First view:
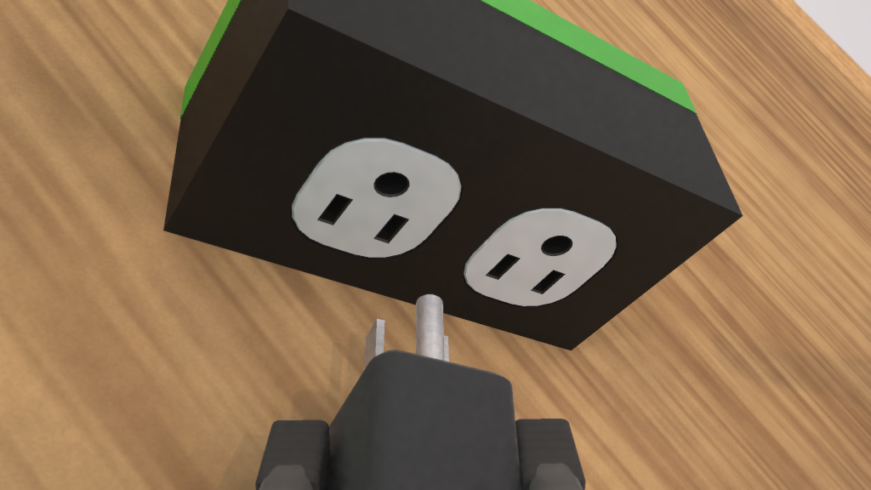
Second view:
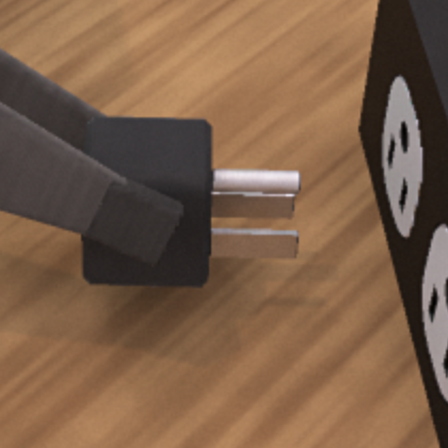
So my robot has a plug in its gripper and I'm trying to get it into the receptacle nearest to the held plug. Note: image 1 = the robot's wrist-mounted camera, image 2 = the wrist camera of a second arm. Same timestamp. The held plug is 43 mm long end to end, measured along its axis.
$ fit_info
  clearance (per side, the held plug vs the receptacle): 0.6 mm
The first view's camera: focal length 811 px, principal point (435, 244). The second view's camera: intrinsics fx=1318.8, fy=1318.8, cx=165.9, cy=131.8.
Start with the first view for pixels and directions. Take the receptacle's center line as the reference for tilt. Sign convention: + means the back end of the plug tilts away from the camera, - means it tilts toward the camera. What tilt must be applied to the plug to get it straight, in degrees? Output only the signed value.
+3
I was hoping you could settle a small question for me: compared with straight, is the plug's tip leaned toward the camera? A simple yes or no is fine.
No
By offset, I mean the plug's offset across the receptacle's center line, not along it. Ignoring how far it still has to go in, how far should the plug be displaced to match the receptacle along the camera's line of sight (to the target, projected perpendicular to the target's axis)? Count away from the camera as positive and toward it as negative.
-7.7 mm
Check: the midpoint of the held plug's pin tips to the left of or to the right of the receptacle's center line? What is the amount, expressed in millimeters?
5.8 mm right
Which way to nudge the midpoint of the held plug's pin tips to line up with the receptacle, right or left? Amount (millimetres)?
5.8 mm left
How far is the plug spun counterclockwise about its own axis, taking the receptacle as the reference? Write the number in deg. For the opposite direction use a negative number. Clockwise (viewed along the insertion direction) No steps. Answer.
9
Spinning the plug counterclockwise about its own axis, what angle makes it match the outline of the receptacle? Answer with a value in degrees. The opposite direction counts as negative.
-9
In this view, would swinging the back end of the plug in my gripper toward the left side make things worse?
Yes
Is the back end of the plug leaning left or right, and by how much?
Left, 5°
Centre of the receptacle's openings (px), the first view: (376, 203)
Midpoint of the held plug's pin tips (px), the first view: (417, 319)
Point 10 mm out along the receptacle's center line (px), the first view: (379, 243)
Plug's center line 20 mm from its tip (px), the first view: (416, 414)
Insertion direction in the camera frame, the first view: [-0.10, -0.76, 0.64]
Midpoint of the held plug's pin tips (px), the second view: (297, 205)
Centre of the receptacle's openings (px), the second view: (400, 156)
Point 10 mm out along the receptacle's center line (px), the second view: (353, 159)
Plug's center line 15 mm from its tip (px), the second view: (224, 203)
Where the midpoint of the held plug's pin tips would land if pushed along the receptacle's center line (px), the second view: (407, 199)
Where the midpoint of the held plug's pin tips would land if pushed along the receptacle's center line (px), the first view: (407, 227)
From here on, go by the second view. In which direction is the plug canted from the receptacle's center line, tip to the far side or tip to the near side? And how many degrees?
4 degrees to the near side
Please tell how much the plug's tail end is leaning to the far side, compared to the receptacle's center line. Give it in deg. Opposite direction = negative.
4
